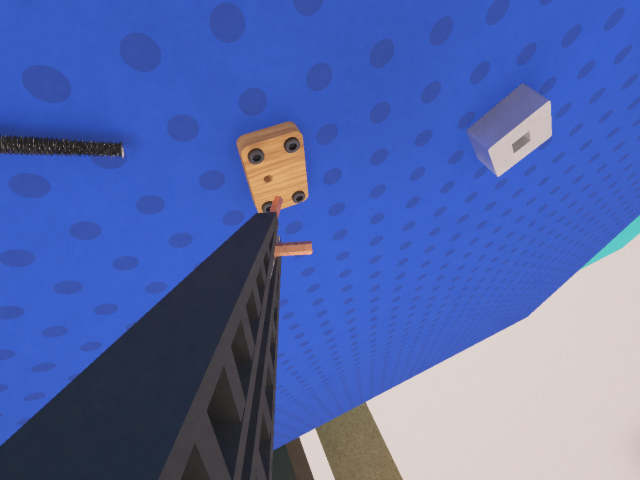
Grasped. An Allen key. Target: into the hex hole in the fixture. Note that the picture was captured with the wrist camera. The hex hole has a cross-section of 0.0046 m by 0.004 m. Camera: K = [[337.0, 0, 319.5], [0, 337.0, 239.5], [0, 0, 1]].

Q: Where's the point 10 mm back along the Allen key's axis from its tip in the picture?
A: (275, 208)

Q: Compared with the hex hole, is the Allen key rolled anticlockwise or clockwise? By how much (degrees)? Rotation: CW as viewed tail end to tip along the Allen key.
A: Hard to tell from this view: probably between 34° clockwise and 1° anticlockwise. A closer look or another angle would help.

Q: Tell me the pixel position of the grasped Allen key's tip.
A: (278, 199)

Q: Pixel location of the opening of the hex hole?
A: (268, 179)

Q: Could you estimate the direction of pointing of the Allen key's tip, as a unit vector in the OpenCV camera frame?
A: [0.00, -0.47, 0.88]

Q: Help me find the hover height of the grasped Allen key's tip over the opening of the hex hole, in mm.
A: 14

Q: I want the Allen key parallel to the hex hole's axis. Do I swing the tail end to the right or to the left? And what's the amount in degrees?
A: 15° right

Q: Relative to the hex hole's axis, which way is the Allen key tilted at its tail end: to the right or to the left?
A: left

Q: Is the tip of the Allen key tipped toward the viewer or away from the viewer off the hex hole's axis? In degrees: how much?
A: 31° away

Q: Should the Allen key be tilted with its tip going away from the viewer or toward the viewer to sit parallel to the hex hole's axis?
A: toward

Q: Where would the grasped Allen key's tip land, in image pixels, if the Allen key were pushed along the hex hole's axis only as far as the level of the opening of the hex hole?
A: (267, 178)
